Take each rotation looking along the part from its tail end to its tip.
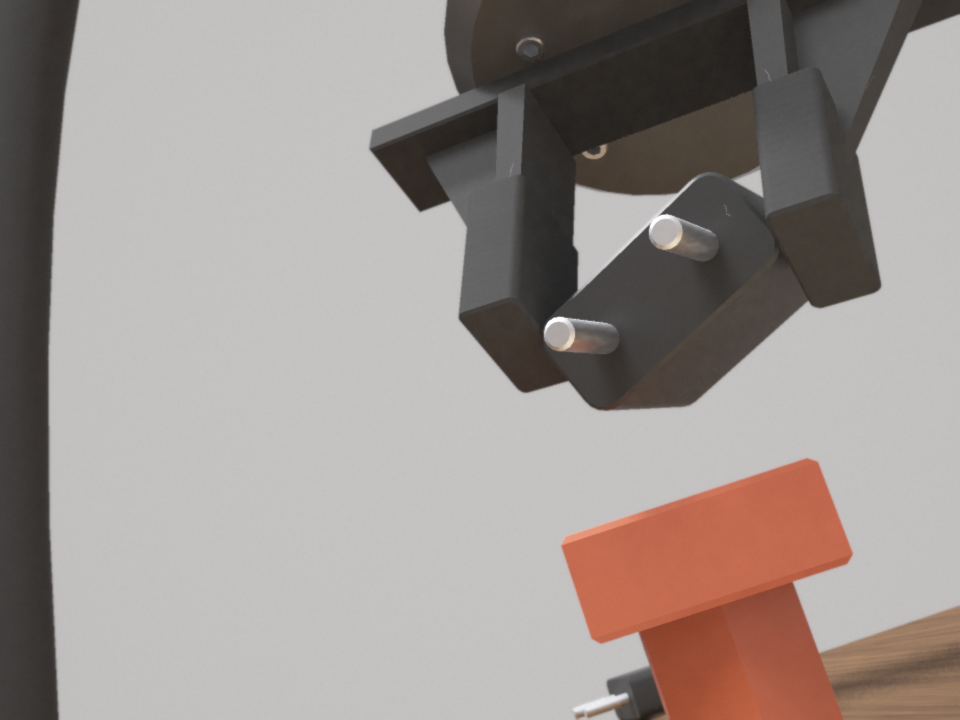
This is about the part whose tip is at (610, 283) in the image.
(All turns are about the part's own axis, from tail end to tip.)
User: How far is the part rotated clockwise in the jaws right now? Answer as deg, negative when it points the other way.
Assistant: 26.2

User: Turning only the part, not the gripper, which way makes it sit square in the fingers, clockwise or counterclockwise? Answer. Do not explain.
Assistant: counterclockwise
